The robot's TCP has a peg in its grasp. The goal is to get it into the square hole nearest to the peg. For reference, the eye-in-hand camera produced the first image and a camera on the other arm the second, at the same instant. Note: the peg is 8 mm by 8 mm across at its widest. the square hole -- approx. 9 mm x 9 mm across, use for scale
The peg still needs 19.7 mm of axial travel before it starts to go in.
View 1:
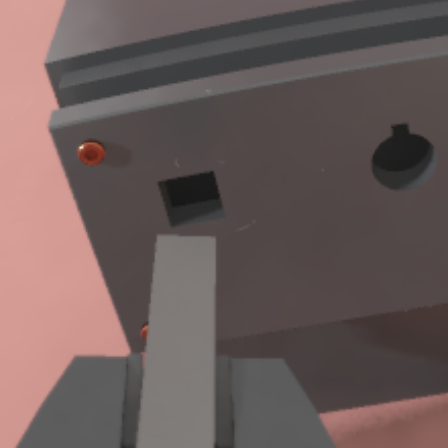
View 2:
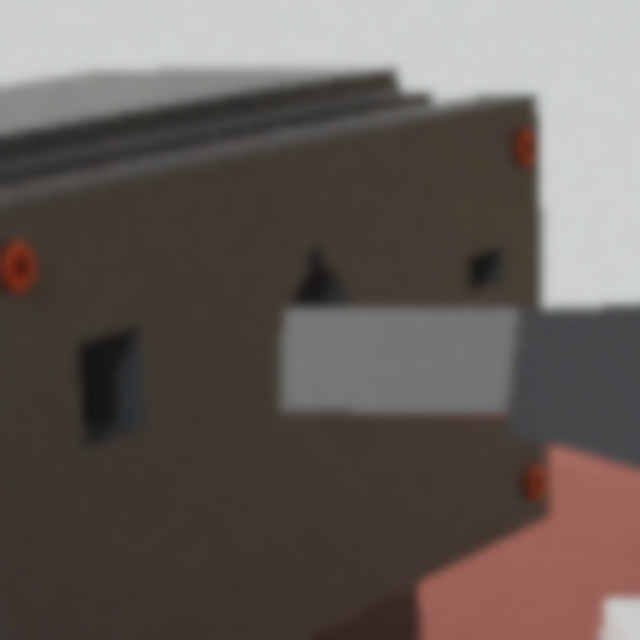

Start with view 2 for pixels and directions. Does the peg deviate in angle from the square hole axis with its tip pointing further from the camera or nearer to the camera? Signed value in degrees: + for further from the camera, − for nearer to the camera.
+0.7
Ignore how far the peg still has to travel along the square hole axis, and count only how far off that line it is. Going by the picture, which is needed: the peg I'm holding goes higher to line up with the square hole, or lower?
lower
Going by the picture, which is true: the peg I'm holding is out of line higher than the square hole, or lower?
higher
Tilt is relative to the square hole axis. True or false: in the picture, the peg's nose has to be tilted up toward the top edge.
True
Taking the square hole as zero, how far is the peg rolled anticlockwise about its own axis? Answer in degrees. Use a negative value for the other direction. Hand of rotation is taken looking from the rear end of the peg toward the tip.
-14.3
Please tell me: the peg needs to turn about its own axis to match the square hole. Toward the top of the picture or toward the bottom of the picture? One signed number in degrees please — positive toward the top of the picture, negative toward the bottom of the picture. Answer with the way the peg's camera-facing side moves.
-14.3
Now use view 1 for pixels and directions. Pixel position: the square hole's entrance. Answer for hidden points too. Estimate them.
[191, 199]
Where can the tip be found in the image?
[185, 260]
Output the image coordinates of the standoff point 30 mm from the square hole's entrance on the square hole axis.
[189, 324]
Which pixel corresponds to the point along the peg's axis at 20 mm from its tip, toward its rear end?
[181, 351]
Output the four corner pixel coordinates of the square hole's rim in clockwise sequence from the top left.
[157, 181], [213, 170], [225, 217], [171, 227]
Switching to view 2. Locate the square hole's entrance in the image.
[112, 386]
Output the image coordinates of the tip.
[309, 363]
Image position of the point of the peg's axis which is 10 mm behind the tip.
[417, 364]
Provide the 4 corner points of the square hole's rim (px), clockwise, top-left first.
[77, 343], [139, 325], [145, 427], [84, 448]
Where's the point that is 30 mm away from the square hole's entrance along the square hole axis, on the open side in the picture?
[422, 408]
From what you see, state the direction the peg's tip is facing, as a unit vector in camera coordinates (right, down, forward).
[-0.84, -0.10, 0.53]
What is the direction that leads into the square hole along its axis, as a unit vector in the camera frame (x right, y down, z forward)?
[-0.84, -0.16, 0.51]
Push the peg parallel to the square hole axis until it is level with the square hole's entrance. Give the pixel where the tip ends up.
[109, 352]
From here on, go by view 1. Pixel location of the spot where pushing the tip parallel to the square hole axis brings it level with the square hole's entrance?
[187, 184]
